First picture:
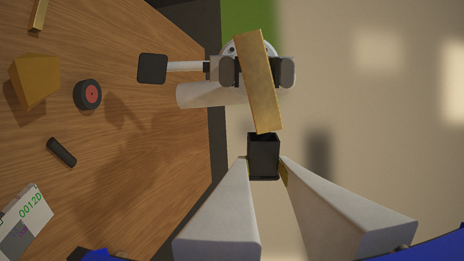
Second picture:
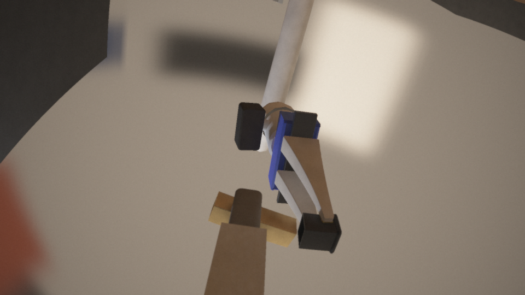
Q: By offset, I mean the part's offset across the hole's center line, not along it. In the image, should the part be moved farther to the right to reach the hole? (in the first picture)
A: No

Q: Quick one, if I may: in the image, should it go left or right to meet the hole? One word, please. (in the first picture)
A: left

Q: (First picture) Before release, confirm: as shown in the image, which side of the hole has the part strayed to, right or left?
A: Right

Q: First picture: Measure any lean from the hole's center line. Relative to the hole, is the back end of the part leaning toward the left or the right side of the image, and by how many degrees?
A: Toward the left side, 14 degrees

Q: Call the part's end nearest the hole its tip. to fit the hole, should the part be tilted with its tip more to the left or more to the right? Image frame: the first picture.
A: left
